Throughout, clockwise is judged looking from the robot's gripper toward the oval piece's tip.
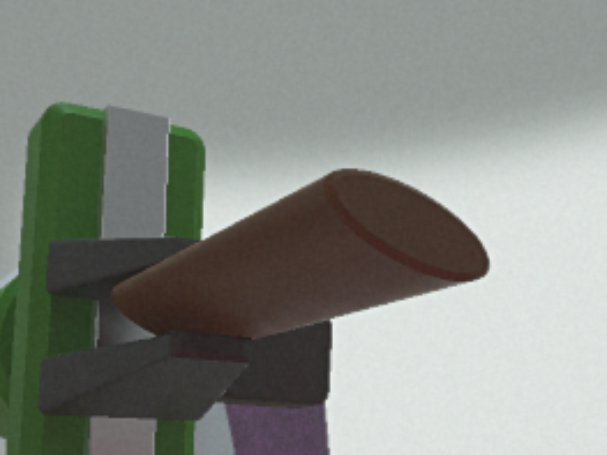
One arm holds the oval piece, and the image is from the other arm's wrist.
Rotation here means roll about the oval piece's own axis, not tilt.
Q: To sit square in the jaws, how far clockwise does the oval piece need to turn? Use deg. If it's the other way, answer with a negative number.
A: 16
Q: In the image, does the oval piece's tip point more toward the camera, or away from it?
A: toward
